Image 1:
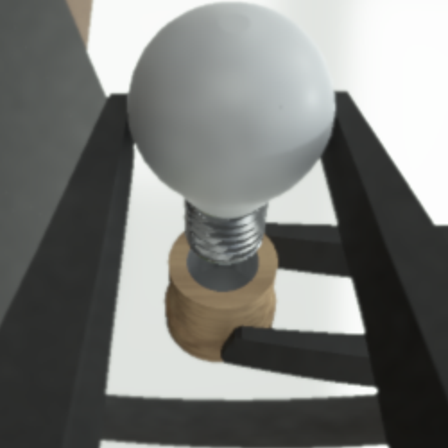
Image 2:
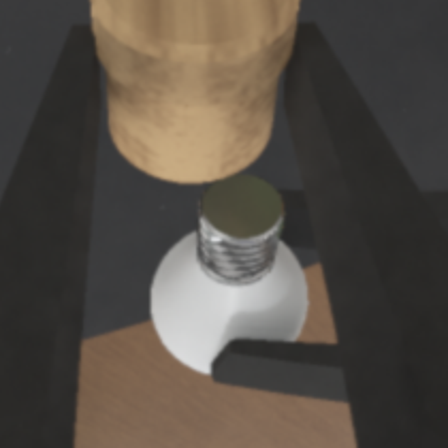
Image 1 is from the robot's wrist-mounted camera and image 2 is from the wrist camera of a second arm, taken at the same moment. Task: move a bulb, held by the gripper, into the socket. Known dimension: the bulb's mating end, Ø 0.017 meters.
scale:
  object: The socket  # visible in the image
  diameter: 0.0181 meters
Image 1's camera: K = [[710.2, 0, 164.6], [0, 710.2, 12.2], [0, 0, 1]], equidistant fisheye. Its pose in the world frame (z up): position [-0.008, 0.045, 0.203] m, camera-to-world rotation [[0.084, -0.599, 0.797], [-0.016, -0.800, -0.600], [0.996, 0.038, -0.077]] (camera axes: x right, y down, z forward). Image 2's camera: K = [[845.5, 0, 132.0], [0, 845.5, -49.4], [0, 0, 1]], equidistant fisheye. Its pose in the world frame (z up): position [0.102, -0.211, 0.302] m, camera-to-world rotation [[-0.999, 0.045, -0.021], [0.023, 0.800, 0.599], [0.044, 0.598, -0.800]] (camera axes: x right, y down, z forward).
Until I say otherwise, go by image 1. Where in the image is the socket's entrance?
[222, 261]

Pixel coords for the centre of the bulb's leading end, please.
[224, 233]

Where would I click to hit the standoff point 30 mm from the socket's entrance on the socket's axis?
[227, 186]

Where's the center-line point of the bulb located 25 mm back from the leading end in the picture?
[228, 155]

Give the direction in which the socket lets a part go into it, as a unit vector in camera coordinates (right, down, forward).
[0.03, 0.80, 0.60]

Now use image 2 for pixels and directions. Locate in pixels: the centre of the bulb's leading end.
[242, 205]

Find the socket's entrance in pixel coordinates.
[190, 117]

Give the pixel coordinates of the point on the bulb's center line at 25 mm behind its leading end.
[233, 271]

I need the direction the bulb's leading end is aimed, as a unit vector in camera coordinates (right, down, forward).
[-0.02, -0.79, -0.61]

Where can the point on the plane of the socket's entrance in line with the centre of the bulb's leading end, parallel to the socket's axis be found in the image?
[253, 112]

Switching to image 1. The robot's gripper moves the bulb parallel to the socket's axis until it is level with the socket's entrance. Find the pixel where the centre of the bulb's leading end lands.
[220, 298]

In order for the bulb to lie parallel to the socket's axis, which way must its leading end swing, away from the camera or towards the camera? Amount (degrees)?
0°

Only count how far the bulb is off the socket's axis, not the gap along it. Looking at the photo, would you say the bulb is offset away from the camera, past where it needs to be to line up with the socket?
No
